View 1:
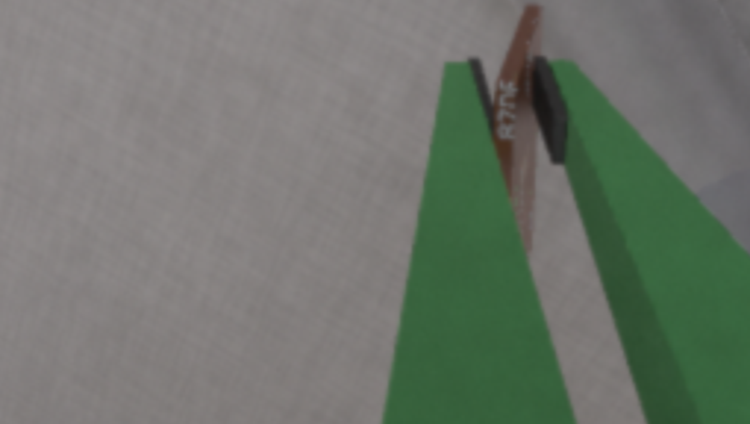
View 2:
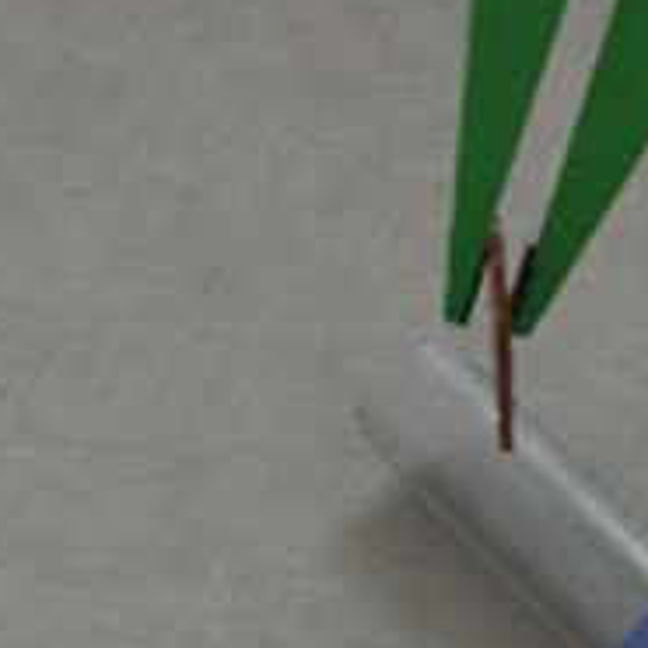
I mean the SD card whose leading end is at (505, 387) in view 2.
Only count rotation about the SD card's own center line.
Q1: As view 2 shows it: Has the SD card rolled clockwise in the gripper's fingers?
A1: No

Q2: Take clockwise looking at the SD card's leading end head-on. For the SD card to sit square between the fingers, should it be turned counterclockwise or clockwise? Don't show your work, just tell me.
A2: Clockwise

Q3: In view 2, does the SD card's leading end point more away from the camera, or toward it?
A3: Toward
